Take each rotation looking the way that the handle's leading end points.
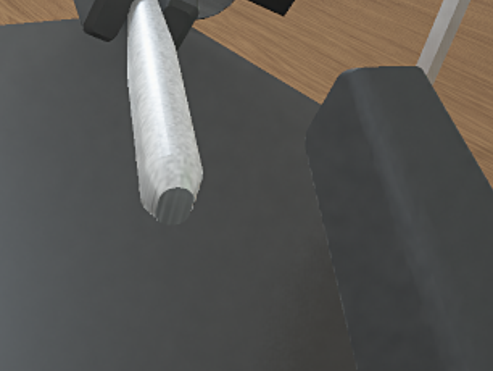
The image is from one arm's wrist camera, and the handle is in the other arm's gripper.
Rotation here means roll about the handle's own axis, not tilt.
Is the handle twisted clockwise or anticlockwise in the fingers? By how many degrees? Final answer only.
19° clockwise
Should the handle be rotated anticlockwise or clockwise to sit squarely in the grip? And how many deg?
19° anticlockwise
